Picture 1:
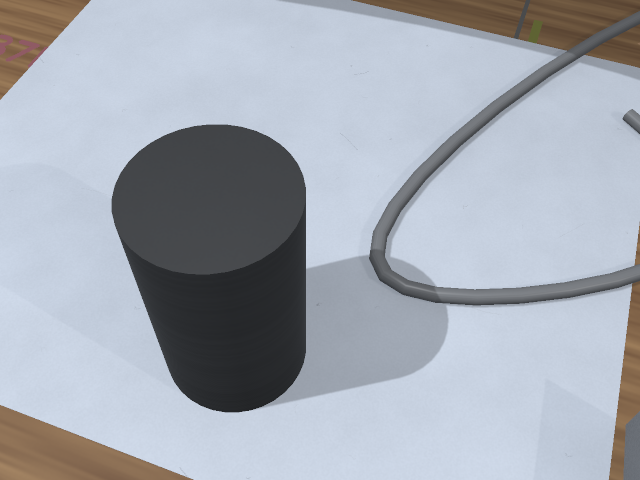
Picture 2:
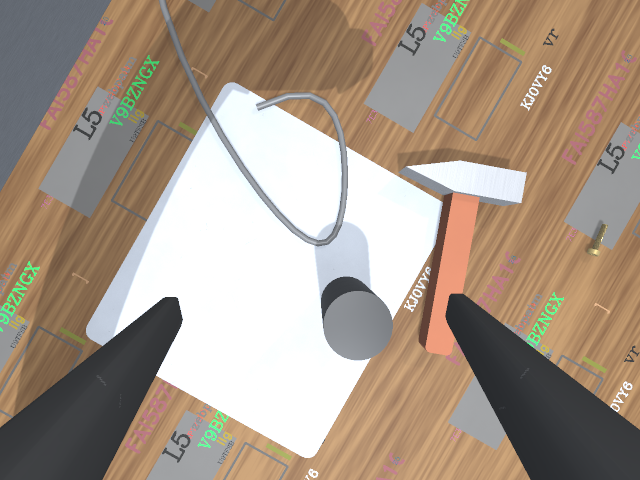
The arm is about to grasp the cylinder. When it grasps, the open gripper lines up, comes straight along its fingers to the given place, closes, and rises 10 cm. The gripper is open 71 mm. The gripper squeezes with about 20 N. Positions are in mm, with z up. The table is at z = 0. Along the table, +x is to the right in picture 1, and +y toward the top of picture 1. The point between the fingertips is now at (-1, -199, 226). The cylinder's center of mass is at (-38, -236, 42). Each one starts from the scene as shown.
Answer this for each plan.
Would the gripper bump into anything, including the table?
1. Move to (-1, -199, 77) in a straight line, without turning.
No.
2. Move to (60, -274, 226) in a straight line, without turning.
No.
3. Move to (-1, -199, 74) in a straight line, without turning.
No.
